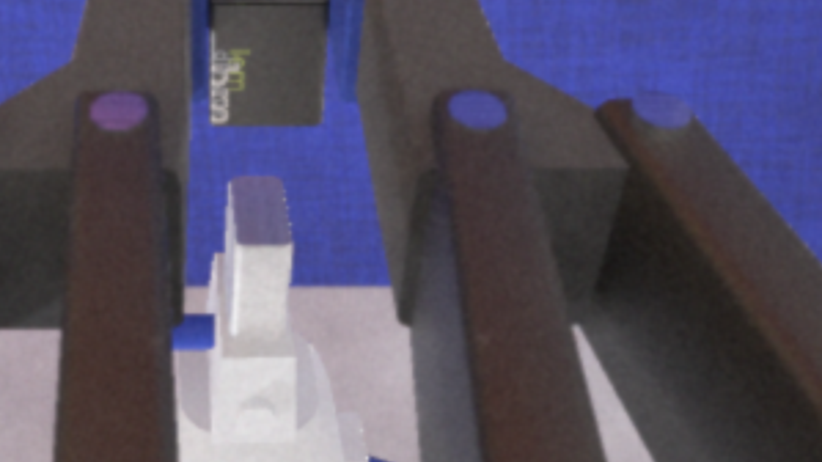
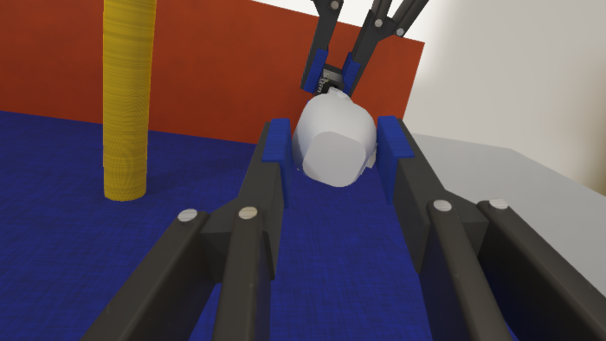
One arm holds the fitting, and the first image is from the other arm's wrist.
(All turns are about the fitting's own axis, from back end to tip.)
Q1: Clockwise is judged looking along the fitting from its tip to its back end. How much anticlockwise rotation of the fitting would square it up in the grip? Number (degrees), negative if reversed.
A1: -23.8

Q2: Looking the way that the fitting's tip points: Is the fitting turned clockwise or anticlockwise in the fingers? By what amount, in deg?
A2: Clockwise, 23.8°

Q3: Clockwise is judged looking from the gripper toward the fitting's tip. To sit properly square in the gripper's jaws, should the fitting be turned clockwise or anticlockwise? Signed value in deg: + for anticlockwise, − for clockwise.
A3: 23.8

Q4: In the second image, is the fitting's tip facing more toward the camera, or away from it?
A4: Away
